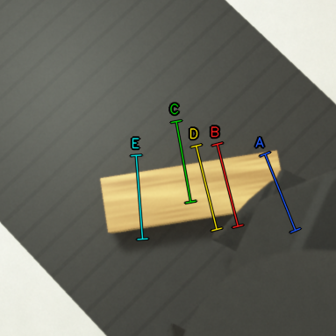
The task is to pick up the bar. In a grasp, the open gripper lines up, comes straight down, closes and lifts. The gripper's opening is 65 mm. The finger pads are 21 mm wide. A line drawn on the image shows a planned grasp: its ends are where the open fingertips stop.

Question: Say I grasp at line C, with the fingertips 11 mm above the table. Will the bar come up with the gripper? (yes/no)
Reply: no
